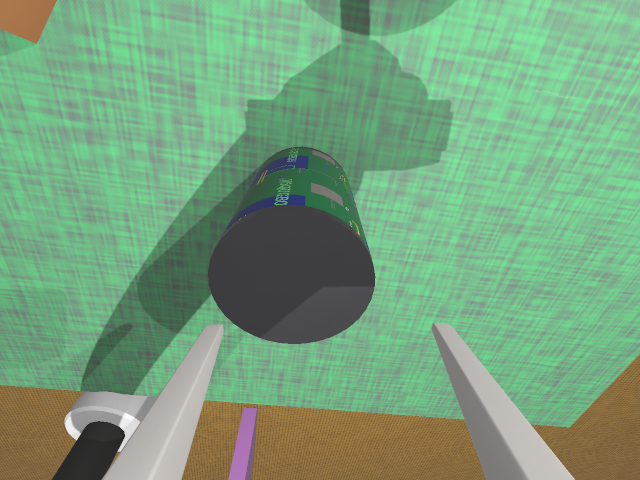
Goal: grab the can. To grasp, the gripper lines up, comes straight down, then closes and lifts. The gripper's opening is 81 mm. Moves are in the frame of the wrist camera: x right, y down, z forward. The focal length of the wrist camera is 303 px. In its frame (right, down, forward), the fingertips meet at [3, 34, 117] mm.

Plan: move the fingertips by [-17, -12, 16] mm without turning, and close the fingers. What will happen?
The fingers miss it, and close on air.

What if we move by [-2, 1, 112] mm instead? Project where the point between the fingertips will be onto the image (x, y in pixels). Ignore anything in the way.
[321, 286]

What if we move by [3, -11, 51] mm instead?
[330, 280]

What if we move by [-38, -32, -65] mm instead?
[117, 250]

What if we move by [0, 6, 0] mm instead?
[328, 342]
